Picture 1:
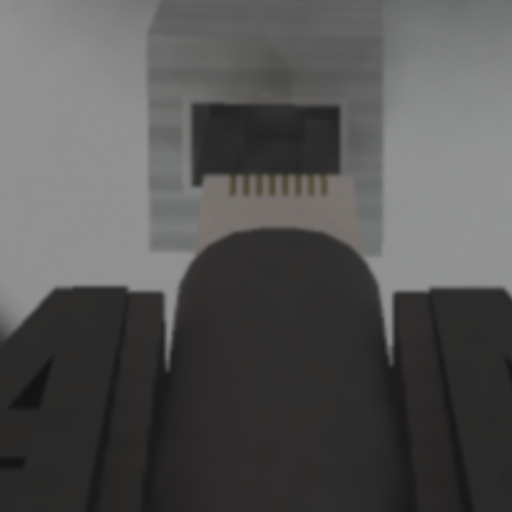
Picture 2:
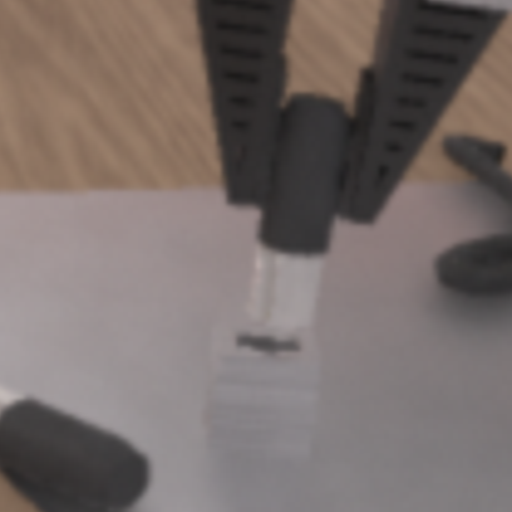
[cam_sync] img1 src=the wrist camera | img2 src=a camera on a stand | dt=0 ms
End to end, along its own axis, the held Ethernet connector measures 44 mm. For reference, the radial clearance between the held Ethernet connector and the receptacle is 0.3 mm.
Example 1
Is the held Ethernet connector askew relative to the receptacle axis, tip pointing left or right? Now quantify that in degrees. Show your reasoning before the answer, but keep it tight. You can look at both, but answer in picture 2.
Tip at x=279, y=318
30 mm back along its center line: x=305, y=171
If it were straight, that would be at x=297, y=170
The difference has a component of 8.0 px right
At about 5.27 px/mm, that's 8.0 / 5.27 = 1.5 mm
Its back end leans asin(1.5 / 30) = 3° that way, so its tip points left
Answer: 3° left
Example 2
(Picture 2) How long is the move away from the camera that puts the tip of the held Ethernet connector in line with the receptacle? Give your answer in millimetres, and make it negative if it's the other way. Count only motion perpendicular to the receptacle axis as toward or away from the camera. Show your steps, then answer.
Picture 2: tip at x=279, y=318, receptacle at x=267, y=343
Picture 1: tip at x=278, y=213, receptacle at x=265, y=146
Let g be the gap along the axis, d the offset away from picture 2's camera, and s the offset to the right in picture 2
s ≈ 1.7 mm
In picture 2 it looks 4.9 mm out along the axis: 0.95 g + 0.32 d = 4.9
In picture 1 it looks 4.9 mm out along the axis: 0.39 g - 0.92 d - 0.03 s = 4.9
Solving: g = 6.1 mm, d = -2.8 mm
Answer: 2.8
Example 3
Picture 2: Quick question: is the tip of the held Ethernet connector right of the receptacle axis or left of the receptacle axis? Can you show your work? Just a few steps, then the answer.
Tip at x=279, y=318, receptacle at x=267, y=343
Gap along the axis ≈ 6.1 mm
Pushed straight in, it lands at x=275, y=348
Its miss has a component of 8.8 px right
Scale that way ≈ 5.18 px/mm
Offset = 8.8 / 5.18 = 1.7 mm
Answer: Right
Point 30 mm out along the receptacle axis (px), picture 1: x=237, y=340
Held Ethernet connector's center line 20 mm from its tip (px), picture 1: x=279, y=352
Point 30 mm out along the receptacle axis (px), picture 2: x=285, y=196
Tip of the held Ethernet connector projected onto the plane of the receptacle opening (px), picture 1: x=282, y=180
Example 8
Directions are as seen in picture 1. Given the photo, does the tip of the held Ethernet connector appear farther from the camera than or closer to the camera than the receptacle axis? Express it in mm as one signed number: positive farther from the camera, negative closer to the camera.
2.7
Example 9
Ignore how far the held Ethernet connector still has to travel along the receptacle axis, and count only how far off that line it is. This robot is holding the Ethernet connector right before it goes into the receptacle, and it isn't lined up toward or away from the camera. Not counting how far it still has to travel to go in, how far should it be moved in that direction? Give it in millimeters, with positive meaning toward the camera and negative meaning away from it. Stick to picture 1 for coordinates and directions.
+2.7 mm
